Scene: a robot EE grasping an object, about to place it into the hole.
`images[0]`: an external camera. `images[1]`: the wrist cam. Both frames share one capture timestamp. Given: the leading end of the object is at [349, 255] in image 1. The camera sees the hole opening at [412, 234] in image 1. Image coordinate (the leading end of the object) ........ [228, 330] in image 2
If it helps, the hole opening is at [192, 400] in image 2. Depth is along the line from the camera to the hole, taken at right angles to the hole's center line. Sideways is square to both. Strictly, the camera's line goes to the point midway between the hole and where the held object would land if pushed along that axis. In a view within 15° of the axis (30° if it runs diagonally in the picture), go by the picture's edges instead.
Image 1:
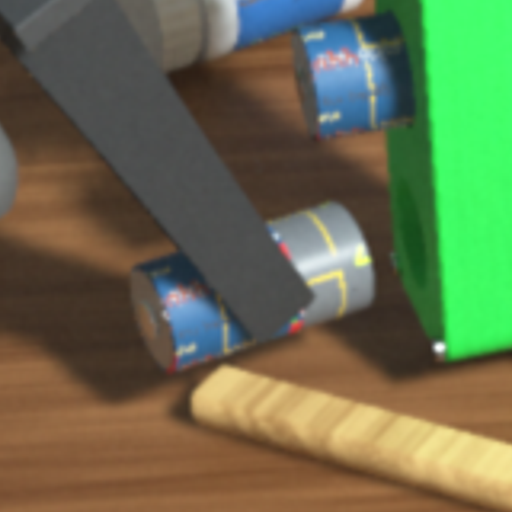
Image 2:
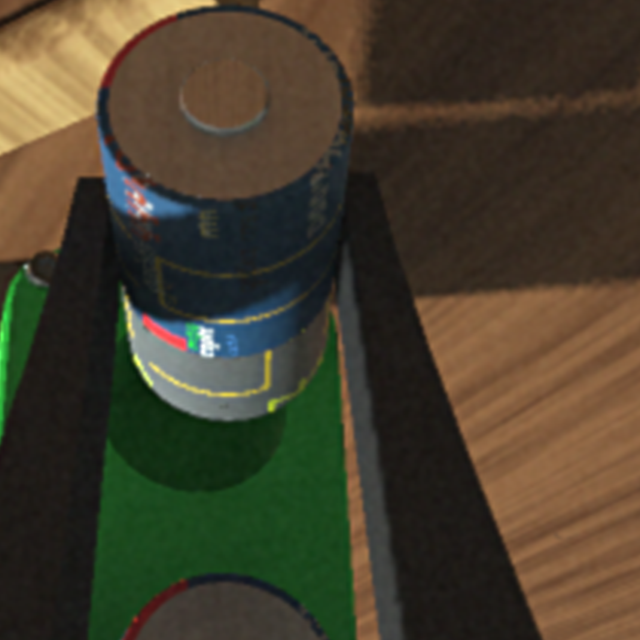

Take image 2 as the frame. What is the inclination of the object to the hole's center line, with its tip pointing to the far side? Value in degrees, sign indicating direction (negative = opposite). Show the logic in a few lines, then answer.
Tip at [228, 330]
50 mm back along its center line: [224, 101]
If it were straight, that would be at [334, 103]
The difference has a component of 35.4 px to the near side
At about 7.68 px/mm, that's 35.4 / 7.68 = 4.6 mm
Its back end leans asin(4.6 / 50) = 5° that way, so its tip points to the far side
Answer: +5
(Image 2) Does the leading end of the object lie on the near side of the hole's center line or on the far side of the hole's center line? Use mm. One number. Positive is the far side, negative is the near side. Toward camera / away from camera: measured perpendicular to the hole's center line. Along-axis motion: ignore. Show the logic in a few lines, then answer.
Image 2: tip at [228, 330], hole at [192, 400]
Image 1: tip at [349, 255], hole at [412, 234]
Let g be the gap along the axis, d the offset away from image 2's camera, and s the offset to the right in image 2
s ≈ 0.4 mm
In image 2 it looks 10.3 mm out along the axis: 0.45 g + 0.89 d = 10.3
In image 1 it looks 15.4 mm out along the axis: 0.98 g + 0.15 d + 0.1 s = 15.4
Solving: g = 15.1 mm, d = 4.0 mm
Answer: +4.0
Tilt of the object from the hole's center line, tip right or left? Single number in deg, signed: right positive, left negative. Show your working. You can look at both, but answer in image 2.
Tip at [228, 330]
50 mm back along its center line: [224, 101]
If it were straight, that would be at [334, 103]
The difference has a component of 100.0 px left
At about 9.93 px/mm, that's 100.0 / 9.93 = 10.1 mm
Its back end leans asin(10.1 / 50) = 12° that way, so its tip points right
Answer: +12
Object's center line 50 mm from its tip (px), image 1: [151, 319]
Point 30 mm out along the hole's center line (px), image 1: [287, 258]
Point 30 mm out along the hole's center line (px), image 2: [240, 297]
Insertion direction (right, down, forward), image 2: [-0.20, 0.50, 0.84]
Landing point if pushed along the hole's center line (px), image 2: [205, 379]
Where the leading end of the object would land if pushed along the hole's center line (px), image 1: [411, 243]
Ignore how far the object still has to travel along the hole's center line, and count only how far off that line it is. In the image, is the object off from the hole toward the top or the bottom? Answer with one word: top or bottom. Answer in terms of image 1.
bottom
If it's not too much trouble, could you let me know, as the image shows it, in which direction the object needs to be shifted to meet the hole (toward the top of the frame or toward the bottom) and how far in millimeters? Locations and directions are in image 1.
Toward the top of the frame, 1.9 mm
